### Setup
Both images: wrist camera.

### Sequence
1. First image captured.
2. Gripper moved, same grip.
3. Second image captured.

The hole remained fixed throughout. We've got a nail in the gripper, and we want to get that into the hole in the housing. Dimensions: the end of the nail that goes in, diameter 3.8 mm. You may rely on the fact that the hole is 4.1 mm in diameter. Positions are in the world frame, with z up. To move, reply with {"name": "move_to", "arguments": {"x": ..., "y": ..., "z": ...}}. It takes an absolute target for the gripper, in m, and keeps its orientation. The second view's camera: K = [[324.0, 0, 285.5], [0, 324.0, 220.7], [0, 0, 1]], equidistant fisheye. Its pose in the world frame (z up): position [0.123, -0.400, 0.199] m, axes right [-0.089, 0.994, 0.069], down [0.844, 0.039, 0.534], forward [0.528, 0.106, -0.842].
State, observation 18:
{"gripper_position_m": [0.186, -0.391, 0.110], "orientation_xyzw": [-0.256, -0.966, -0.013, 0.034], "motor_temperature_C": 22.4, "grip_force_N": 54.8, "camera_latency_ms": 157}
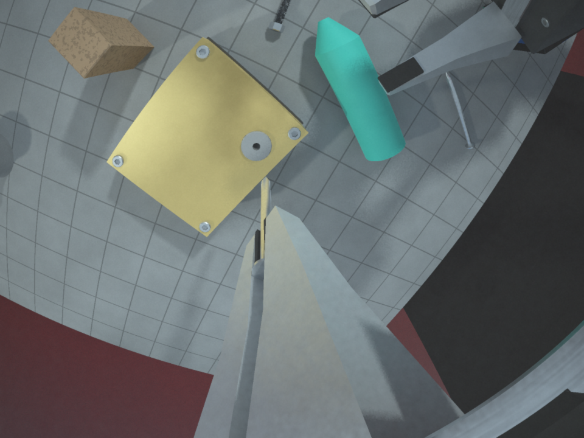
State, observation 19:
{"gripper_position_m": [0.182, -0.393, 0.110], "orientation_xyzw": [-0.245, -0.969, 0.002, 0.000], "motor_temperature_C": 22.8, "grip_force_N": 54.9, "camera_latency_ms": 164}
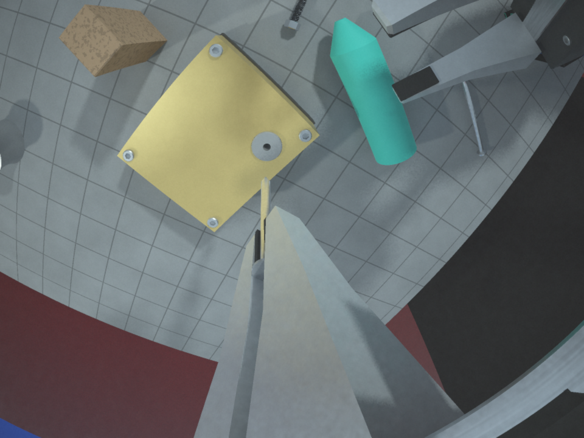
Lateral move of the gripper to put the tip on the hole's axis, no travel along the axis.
{"name": "move_to", "arguments": {"x": 0.180, "y": -0.392, "z": 0.110}}

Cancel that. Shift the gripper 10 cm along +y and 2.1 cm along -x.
{"name": "move_to", "arguments": {"x": 0.161, "y": -0.293, "z": 0.110}}
